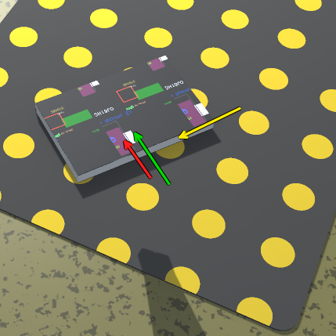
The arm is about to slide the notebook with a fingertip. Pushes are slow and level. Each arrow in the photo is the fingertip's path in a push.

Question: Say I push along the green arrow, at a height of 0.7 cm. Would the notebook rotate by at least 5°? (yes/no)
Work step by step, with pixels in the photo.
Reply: The push goes from (169, 183) to (135, 133).
In the photo, it goes mostly up.
The center of mass is at (123, 115).
The push's line passes through the center of mass.
Pushing up, through the center of mass, slides it with almost no turn.
Answer: no
